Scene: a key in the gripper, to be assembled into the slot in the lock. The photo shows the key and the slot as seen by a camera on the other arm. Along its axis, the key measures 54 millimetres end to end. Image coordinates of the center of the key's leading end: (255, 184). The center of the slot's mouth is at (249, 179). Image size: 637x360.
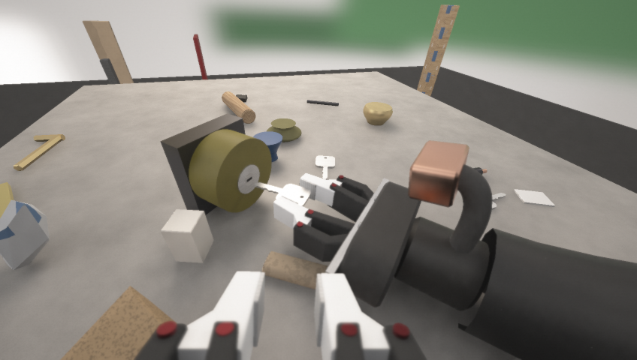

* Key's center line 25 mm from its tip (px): (278, 191)

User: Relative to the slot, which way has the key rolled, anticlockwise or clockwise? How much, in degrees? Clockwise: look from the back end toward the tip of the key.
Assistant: Unclear from this view: probably between 44.0° clockwise and 9.0° anticlockwise. I'd look again from closer, or from another side.
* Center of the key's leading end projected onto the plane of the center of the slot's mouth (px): (249, 182)
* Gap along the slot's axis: 6.7 mm

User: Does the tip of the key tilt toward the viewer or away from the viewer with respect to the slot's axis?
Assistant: Toward

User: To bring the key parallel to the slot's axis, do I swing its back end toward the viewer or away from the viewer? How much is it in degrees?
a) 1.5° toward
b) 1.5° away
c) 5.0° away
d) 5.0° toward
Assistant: d

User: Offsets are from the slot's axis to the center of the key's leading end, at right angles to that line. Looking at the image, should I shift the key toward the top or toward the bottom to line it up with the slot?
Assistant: Shift it toward the top of the image.

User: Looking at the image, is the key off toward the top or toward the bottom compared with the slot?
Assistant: It's off toward the bottom of the image.
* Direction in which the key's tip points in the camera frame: [-0.92, -0.26, 0.28]

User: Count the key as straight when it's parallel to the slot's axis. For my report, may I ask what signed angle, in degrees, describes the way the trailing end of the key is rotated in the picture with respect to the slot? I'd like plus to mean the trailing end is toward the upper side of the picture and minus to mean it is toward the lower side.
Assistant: +5.6°

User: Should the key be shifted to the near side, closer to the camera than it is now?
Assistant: Yes

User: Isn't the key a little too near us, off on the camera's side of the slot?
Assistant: No
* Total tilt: 7.5°
